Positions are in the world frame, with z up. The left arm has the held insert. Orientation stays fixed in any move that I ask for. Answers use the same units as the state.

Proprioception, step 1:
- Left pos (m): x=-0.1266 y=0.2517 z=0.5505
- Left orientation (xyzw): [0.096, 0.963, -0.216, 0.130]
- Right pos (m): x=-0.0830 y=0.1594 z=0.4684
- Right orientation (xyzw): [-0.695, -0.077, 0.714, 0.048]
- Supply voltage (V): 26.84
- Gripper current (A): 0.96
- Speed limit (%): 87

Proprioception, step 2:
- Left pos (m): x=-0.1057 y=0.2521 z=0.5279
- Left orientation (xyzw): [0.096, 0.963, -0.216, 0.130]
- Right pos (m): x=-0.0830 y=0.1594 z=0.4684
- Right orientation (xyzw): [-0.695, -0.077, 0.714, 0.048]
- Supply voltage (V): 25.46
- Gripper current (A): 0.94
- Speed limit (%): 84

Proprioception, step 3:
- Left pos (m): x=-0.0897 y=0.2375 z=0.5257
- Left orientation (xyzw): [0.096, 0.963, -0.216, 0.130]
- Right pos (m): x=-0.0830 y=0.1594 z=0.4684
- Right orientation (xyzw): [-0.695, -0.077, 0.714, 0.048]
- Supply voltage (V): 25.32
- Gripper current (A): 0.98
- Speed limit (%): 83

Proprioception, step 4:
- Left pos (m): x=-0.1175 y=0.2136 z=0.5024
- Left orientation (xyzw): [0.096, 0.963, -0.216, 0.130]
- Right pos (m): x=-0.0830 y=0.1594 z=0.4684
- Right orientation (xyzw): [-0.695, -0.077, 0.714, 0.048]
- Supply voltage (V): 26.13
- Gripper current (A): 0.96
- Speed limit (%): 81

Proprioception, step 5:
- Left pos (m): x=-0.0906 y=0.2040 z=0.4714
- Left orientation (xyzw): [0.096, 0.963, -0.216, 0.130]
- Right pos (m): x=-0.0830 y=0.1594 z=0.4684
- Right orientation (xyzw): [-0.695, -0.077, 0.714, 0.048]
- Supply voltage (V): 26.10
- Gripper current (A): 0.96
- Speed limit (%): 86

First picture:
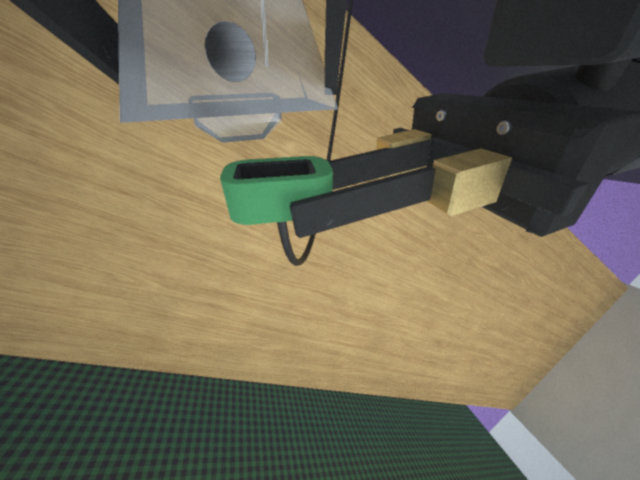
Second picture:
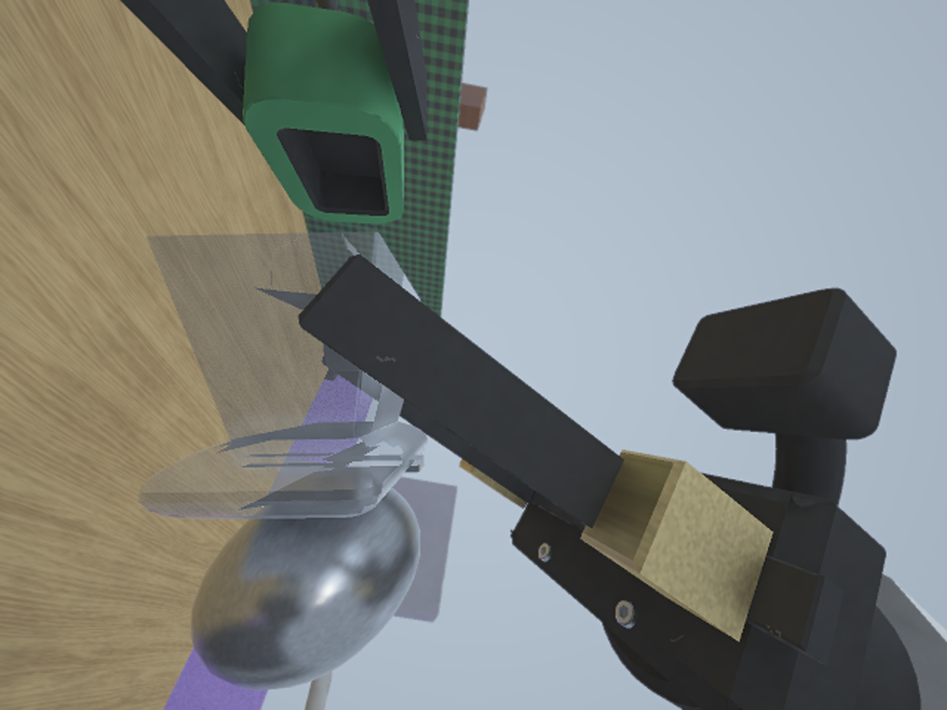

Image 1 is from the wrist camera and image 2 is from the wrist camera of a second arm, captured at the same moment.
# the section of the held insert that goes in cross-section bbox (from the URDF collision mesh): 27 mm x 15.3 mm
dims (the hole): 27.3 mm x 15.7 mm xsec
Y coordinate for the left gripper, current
0.2040 m
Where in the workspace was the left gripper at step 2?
x=-0.1057 y=0.2521 z=0.5279
